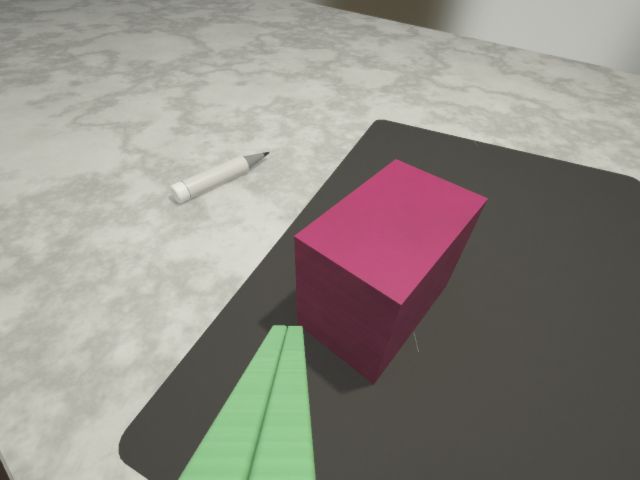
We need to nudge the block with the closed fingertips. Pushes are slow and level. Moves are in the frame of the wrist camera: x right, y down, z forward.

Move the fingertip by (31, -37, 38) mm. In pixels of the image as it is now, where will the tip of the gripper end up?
(352, 251)

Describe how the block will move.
It slides, and turns clockwise by about 5° (seen from above).
